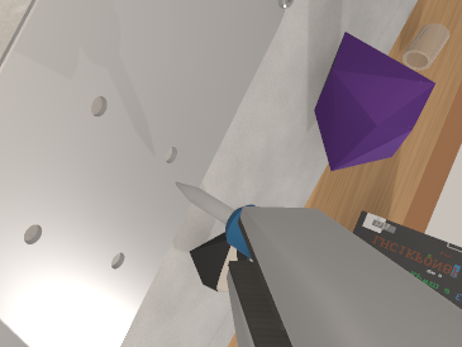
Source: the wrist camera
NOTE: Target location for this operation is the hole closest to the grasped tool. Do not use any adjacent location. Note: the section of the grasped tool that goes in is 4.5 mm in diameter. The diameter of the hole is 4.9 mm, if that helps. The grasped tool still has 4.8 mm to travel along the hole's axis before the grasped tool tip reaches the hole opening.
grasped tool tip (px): [175, 182]
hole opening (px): [171, 155]
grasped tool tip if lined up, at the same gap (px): [184, 160]
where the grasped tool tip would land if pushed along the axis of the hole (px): [163, 177]
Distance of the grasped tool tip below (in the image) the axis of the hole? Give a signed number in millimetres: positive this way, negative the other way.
6.7
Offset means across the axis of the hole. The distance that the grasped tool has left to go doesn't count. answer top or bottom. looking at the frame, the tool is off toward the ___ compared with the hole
bottom
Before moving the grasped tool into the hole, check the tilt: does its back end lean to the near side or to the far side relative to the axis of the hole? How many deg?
far side, 3°
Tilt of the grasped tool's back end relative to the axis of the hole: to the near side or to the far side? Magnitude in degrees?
far side, 3°
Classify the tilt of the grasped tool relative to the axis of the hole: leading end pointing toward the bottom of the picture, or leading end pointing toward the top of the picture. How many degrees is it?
up, 7°
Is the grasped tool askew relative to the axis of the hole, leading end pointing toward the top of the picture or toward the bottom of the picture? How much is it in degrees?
up, 7°
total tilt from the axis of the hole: 7°
